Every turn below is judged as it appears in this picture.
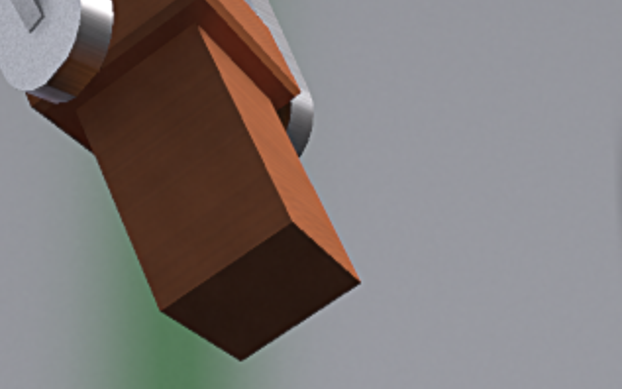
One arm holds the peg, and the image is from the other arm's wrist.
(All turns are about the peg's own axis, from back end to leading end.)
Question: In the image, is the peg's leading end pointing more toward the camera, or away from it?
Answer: toward
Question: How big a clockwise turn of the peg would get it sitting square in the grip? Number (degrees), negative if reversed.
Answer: -16
